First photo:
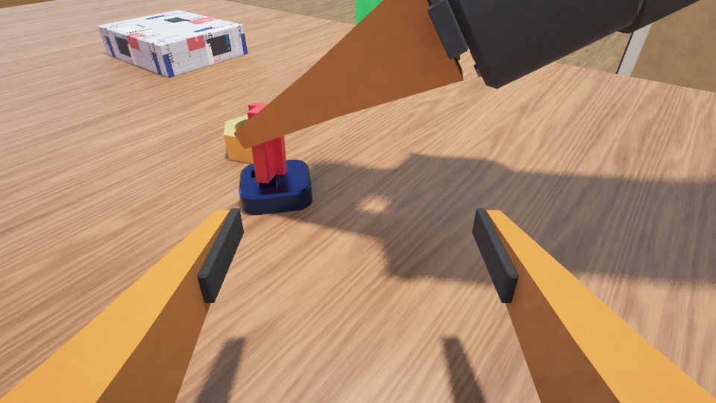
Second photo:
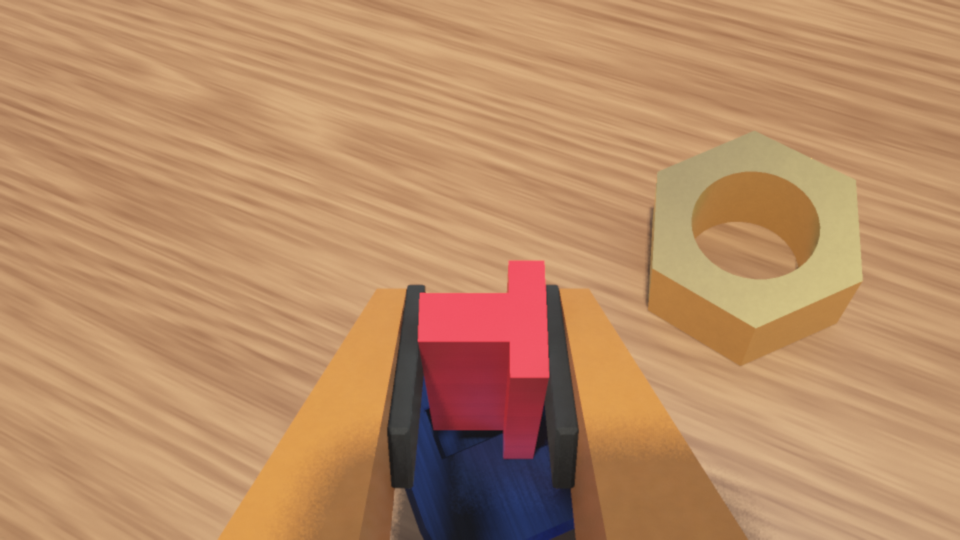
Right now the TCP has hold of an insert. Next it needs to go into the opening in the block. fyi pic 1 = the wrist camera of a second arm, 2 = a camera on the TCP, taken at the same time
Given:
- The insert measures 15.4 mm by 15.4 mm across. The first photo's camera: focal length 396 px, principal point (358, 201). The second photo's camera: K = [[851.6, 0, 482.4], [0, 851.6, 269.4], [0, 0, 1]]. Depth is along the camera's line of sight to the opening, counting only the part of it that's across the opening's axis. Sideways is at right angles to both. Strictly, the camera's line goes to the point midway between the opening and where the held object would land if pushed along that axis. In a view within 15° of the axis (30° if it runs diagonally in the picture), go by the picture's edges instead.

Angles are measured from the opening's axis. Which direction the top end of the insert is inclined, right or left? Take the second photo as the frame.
It is inclined to the right.
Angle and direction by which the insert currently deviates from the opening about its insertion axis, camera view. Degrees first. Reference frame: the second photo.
22° clockwise
